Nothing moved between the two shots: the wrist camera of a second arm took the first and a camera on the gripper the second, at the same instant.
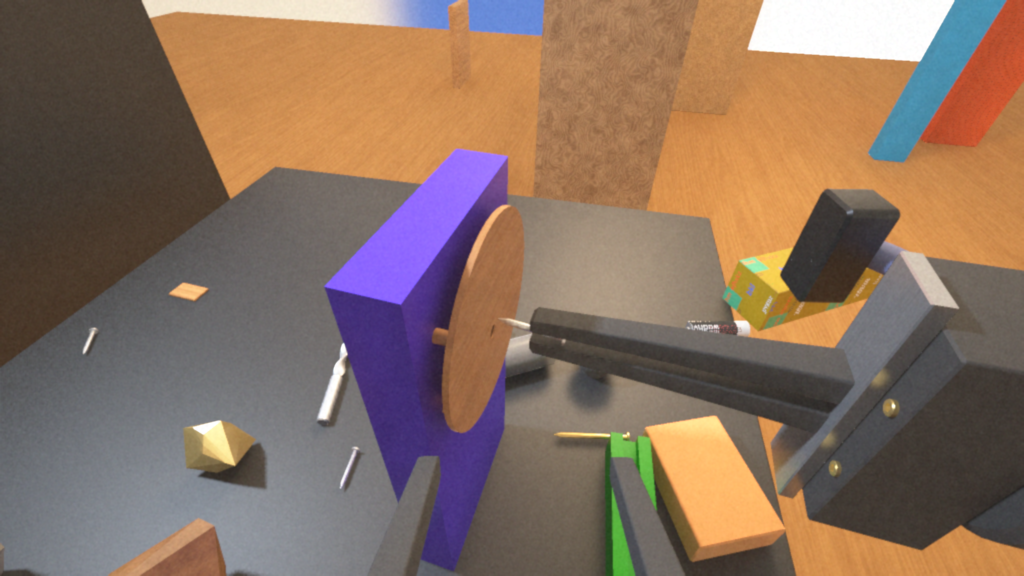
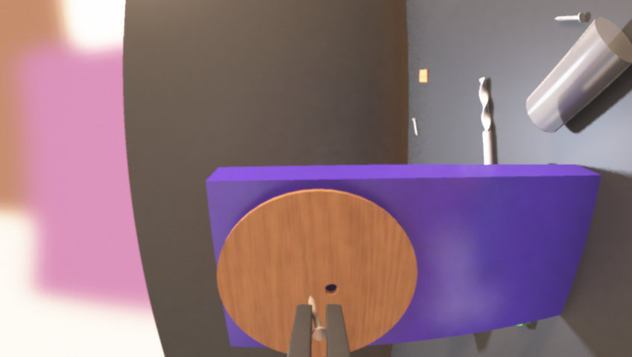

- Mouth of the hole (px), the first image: [492, 331]
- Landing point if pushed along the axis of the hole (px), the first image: [491, 317]
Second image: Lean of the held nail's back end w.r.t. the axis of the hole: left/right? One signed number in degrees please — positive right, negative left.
8
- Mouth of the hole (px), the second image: [331, 289]
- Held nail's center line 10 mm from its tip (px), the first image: [523, 326]
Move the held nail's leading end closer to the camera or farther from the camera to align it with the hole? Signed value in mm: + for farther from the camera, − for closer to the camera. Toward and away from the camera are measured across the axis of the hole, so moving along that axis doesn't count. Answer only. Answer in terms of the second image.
-1.0
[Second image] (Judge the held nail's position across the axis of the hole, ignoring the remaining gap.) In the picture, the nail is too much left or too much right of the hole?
Too much left
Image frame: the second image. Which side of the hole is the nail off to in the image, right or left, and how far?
Left, 9.4 mm
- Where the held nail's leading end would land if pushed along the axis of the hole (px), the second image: [310, 292]
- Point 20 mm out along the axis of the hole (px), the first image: [540, 342]
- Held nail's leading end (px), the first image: [498, 319]
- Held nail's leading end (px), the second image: [310, 296]
